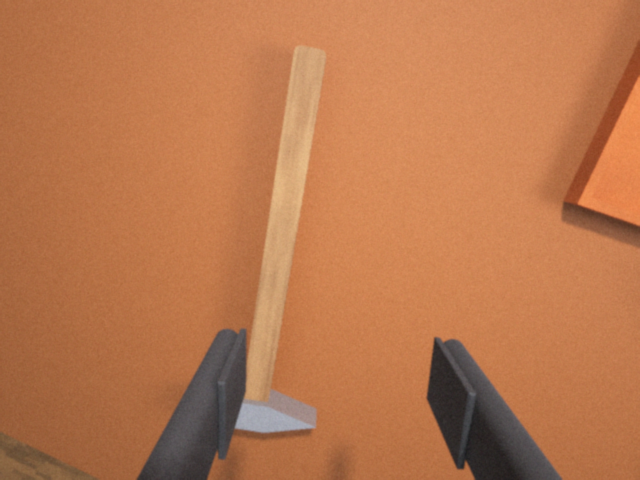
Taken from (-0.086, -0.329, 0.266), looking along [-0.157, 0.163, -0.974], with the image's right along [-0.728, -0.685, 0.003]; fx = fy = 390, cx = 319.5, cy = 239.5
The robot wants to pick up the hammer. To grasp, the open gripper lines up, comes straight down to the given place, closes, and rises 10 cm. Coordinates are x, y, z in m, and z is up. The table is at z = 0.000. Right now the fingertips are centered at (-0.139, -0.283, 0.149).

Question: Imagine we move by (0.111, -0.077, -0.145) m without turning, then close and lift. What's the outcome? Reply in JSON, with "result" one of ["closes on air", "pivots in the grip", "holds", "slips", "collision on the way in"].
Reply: {"result": "pivots in the grip"}

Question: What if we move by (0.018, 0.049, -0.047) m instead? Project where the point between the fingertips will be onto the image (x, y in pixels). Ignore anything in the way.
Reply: (232, 355)

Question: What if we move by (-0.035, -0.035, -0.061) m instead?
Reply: (433, 293)

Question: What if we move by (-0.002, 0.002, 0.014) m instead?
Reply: (340, 397)

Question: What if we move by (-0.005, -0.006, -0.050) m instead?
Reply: (350, 304)

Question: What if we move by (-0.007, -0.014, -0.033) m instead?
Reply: (371, 308)

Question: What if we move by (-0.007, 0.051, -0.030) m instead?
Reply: (263, 414)
